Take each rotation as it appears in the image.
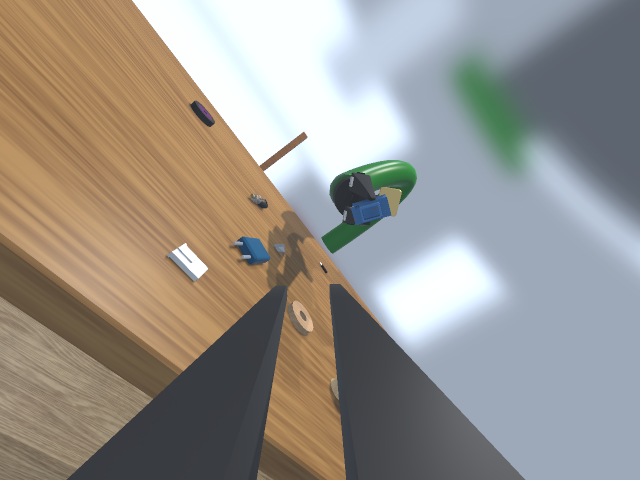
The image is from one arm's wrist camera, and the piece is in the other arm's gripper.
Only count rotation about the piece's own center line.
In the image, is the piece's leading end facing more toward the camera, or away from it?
Toward
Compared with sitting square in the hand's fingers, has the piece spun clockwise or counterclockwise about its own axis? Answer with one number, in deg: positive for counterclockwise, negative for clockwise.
27
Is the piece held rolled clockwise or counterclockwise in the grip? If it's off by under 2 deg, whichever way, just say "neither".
Counterclockwise
